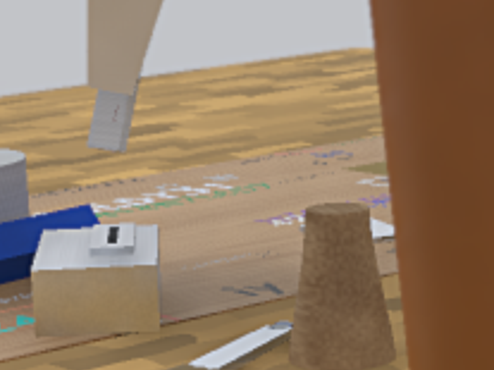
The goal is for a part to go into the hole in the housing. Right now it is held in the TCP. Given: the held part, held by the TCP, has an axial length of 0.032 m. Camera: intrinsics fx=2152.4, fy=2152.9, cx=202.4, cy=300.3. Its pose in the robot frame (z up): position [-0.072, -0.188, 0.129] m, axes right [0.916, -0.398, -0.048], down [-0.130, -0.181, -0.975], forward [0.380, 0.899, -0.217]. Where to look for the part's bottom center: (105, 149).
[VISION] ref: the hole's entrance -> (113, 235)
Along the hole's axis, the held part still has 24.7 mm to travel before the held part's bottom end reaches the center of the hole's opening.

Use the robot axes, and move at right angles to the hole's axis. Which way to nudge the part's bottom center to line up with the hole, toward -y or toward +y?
+y
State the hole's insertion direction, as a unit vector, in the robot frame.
[0.00, 0.00, -1.00]
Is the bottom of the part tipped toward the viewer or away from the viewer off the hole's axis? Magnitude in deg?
10° toward
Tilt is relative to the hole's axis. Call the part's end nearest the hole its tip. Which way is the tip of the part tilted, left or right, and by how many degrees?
Left, 15 degrees
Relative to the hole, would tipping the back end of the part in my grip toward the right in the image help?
No
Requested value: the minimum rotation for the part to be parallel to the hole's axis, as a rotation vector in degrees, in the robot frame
[4, -17, 0]
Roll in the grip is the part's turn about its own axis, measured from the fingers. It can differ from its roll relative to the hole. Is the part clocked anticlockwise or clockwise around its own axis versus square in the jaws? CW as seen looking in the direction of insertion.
Anticlockwise
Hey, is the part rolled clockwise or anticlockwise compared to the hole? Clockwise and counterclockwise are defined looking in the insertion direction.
Anticlockwise
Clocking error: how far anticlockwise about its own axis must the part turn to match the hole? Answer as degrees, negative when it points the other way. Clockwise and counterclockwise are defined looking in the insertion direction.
-22
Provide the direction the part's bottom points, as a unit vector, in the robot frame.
[-0.29, -0.07, -0.95]
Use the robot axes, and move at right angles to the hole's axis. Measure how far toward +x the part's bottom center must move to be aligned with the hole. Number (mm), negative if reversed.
+3.2
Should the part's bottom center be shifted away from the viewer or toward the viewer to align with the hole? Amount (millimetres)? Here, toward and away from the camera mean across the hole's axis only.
Hard to tell from this view: somewhere between 5.0 mm toward and 10.0 mm away. I'd look again from closer, or from another side.
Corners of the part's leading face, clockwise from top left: (86, 147), (118, 151), (125, 152), (93, 148)
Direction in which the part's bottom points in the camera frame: [-0.20, 0.98, 0.04]
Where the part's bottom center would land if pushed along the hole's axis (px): (110, 240)
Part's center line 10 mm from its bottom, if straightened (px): (103, 112)
